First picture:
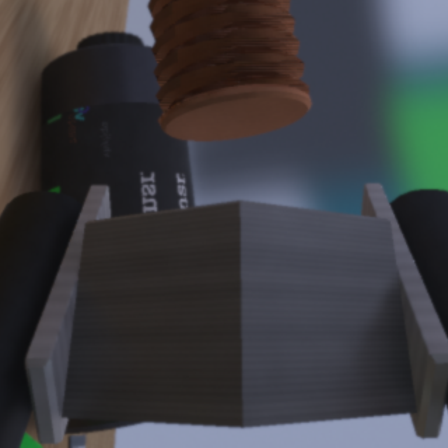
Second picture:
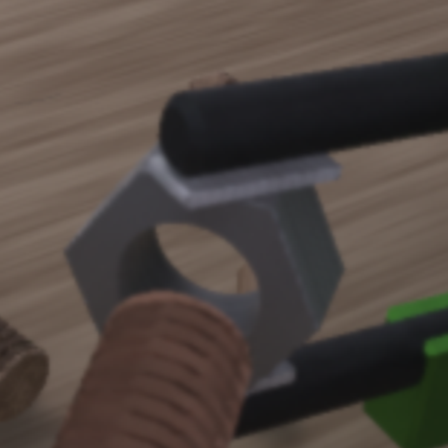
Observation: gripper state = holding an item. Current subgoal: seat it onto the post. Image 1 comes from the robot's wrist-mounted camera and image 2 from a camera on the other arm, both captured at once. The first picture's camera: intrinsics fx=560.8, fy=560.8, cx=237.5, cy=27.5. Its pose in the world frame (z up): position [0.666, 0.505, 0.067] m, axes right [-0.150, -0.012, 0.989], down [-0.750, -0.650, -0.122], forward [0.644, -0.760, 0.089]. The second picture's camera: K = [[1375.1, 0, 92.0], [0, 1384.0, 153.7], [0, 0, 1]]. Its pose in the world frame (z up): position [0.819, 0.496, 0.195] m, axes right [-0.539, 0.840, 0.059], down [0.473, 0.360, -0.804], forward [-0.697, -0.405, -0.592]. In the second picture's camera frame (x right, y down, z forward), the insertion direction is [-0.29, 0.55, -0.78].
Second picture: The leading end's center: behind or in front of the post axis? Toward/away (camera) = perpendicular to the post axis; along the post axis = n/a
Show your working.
The second picture: leading end at x=187, y=290, post at x=178, y=348
The first picture: leading end at x=237, y=235, post at x=237, y=121
Let g be the gap along the axis, d the offset away from the second picture's camera, and s the offset to the right in the second picture
s ≈ -1.5 mm
In the second picture it looks 7.7 mm out along the axis: 0.7 g - 0.71 d = 7.7
In the first picture it looks 13.2 mm out along the axis: 0.97 g + 0.03 d - 0.26 s = 13.2
Solving: g = 13.1 mm, d = 2.1 mm
Answer: behind

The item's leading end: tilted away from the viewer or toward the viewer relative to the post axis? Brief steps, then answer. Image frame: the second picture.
Leading end at x=187, y=290
10 mm back along its center line: x=208, y=255
If it were straight, that would be at x=203, y=246
The difference has a component of 6.7 px away from the viewer
At about 5.39 px/mm, that's 6.7 / 5.39 = 1.2 mm
Its rear end leans asin(1.2 / 10) = 7° that way, so its leading end points toward the viewer
Answer: toward

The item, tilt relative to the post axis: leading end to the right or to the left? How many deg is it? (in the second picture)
left, 6°

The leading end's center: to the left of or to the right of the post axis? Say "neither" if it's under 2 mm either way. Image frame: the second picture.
neither
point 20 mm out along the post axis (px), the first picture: x=263, y=294
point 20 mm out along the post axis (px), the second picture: x=213, y=252
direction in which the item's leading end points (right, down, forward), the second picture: [-0.36, 0.41, -0.84]
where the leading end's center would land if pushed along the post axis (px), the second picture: x=162, y=356
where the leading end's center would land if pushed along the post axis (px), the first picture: x=222, y=127

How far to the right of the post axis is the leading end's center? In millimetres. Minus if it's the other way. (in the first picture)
-2.0

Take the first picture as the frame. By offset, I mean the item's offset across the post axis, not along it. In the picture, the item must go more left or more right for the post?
More right
